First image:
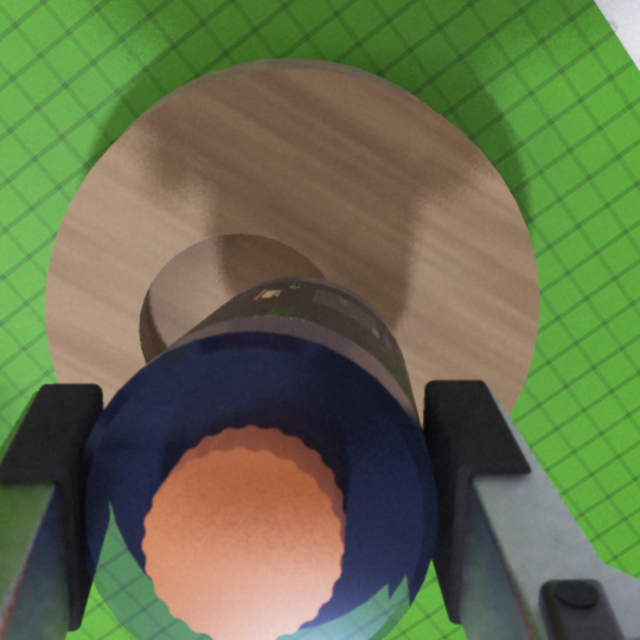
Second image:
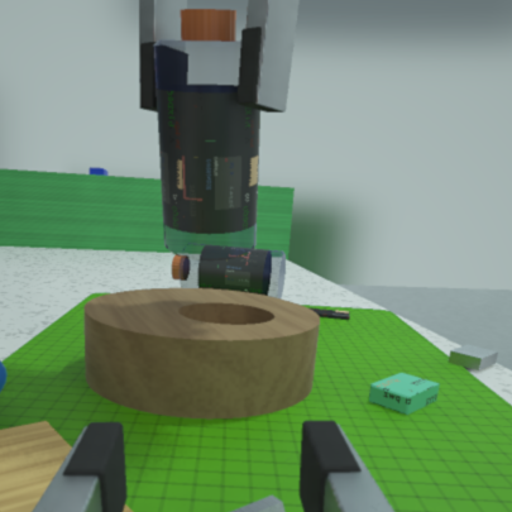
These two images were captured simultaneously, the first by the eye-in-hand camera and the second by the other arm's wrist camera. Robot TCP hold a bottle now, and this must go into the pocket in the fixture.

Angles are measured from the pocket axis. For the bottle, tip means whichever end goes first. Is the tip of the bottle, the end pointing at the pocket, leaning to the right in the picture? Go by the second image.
Yes
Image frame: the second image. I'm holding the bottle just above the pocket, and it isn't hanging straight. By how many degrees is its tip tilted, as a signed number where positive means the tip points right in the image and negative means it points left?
3°
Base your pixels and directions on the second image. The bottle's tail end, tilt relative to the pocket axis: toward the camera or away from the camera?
Toward
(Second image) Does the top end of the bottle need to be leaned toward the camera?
No
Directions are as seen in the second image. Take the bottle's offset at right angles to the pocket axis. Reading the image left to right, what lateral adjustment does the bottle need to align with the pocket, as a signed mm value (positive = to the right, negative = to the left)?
+11.1 mm
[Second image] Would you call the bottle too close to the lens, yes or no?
No
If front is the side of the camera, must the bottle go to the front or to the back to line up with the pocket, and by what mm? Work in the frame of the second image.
To the front, 9.2 mm.
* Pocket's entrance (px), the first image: (240, 332)
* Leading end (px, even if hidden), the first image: (298, 383)
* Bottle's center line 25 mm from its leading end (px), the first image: (291, 405)
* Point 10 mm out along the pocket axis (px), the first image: (239, 345)
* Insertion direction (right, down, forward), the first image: [-0.03, -0.29, 0.96]
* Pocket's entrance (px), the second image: (226, 312)
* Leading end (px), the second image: (210, 246)
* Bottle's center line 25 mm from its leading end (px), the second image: (209, 200)
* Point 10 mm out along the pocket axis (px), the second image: (227, 295)
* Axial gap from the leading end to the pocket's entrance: 35.4 mm
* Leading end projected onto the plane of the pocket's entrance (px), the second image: (207, 308)
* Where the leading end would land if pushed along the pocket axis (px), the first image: (294, 332)
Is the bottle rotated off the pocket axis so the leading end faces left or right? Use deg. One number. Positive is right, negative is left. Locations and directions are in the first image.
6
